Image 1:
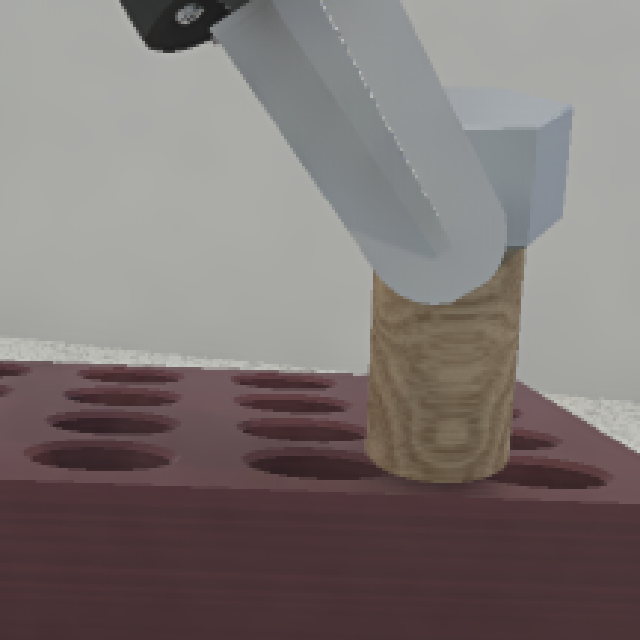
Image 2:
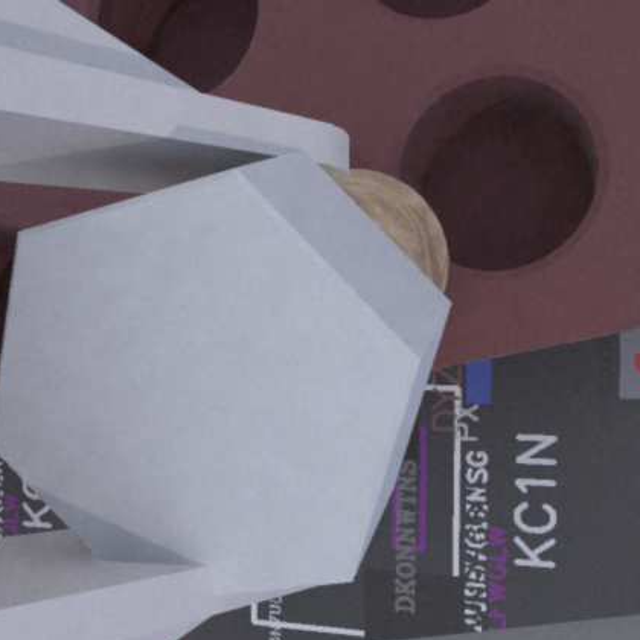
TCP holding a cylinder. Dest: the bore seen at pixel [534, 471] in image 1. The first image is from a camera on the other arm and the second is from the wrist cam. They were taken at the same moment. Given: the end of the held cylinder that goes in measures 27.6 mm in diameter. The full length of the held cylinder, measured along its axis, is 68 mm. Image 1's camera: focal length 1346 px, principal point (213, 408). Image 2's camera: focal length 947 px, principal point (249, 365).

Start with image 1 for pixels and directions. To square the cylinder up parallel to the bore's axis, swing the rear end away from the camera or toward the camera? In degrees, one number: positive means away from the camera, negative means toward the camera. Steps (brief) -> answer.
If it were straight, the cylinder would be seen about 79° from end-on
It's seen about 64° from end-on
Its rear end leans 79 - 64 = 15° toward the camera, so its tip points away from the camera
Answer: 15

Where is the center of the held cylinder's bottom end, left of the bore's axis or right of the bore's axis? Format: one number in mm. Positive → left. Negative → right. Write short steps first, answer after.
Tip at (436, 451), bore at (534, 471)
Gap along the axis ≈ 5.1 mm
Pushed straight in, it lands at (435, 476)
Its miss has a component of 99.0 px left
Scale that way ≈ 5.09 px/mm
Offset = 99.0 / 5.09 = 19.4 mm
Answer: 19.4

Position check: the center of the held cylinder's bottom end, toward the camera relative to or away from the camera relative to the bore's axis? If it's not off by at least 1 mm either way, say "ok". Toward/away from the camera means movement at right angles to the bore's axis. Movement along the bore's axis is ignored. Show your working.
Tip at (436, 451), bore at (534, 471)
Gap along the axis ≈ 5.1 mm
Pushed straight in, it lands at (435, 476)
Its miss has a component of 13.3 px toward the camera
Scale that way ≈ 0.98 px/mm
Offset = 13.3 / 0.98 = 13.6 mm
Answer: toward
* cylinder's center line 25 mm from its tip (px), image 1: (444, 331)
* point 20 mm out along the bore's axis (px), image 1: (542, 374)
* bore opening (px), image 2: (494, 172)
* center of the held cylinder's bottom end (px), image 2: (354, 263)
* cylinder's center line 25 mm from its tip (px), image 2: (311, 299)
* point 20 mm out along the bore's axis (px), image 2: (481, 144)
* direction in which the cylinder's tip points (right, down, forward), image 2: [0.31, -0.28, 0.91]
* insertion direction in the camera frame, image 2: [0.32, -0.02, 0.95]
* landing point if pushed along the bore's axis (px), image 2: (361, 266)
